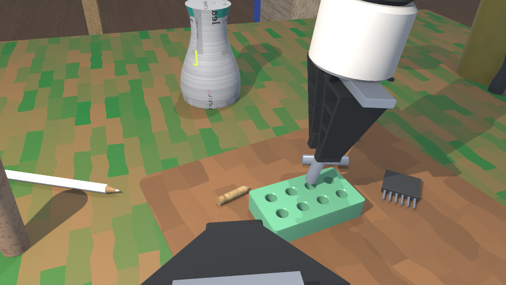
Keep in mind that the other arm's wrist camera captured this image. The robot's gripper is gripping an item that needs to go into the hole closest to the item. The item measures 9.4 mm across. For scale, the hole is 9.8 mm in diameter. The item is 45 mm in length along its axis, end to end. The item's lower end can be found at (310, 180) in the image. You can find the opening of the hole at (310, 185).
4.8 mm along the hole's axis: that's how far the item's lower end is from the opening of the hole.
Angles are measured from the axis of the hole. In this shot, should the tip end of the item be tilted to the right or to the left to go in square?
It should be tilted to the right.

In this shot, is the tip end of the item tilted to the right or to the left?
It's tilted to the left.
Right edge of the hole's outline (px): (316, 186)
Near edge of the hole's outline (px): (310, 189)
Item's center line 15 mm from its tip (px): (316, 167)
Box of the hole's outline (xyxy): [304, 181, 316, 189]
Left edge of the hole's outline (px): (304, 184)
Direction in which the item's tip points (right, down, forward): [-0.23, 0.75, 0.62]
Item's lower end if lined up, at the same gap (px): (311, 180)
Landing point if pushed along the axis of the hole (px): (309, 184)
